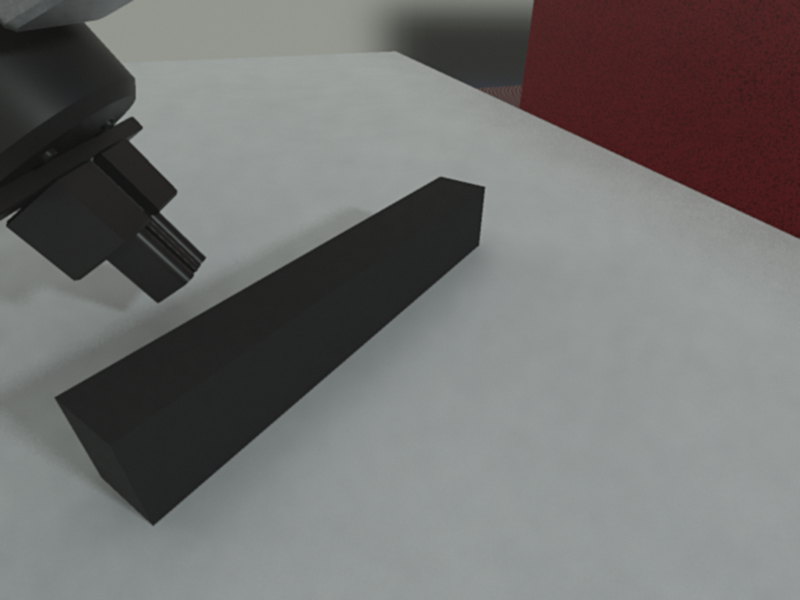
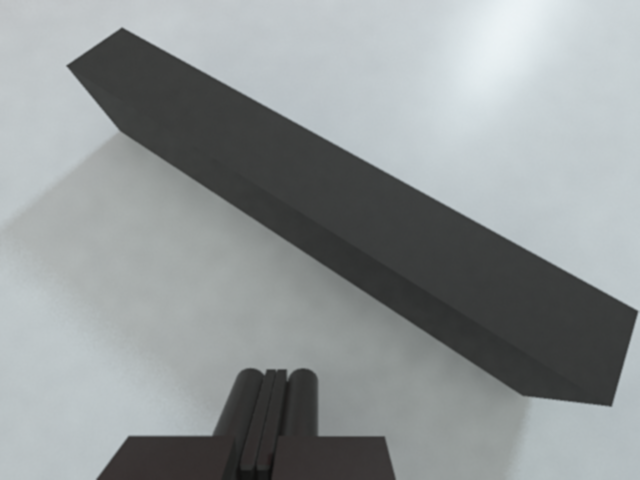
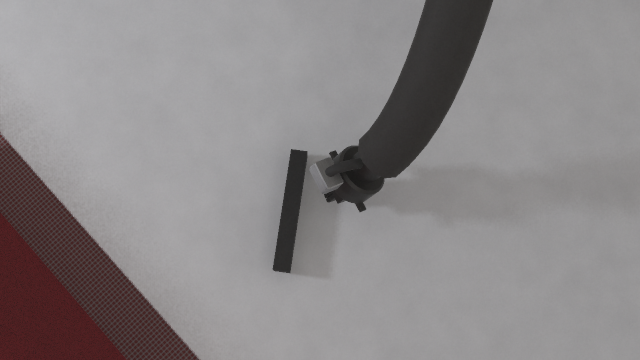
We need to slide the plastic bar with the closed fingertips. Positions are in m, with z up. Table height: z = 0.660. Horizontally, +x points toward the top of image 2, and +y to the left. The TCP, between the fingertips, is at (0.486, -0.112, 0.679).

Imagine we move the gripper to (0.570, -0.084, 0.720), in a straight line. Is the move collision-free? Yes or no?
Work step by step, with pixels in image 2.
Path of the gripper's tip: (277, 402) to (158, 14)
Height above the table: 0.019 m to 0.060 m
Nothing is in the way.
Answer: Yes
